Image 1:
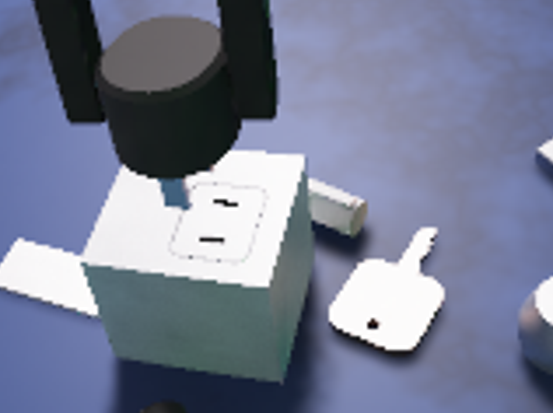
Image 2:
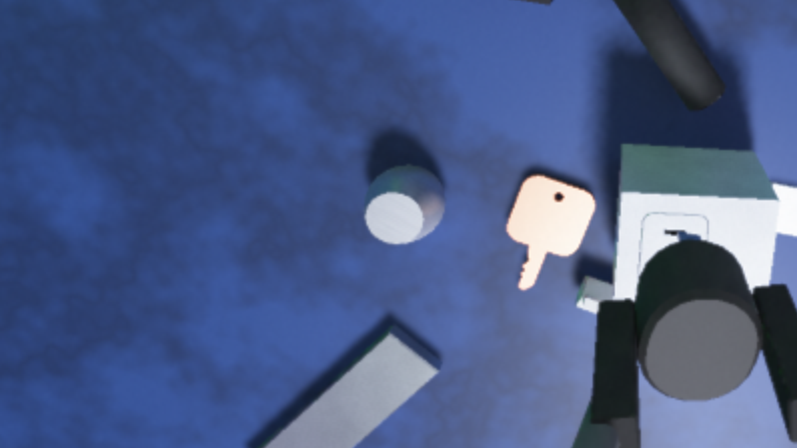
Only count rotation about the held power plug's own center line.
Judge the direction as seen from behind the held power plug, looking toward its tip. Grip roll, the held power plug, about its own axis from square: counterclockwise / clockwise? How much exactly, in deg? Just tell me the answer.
clockwise, 17 degrees
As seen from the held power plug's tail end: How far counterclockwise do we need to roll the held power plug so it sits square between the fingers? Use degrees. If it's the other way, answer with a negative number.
+17
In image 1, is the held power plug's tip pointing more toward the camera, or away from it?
away
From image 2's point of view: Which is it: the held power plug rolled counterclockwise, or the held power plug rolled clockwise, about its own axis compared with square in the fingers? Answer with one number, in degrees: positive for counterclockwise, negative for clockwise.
-17
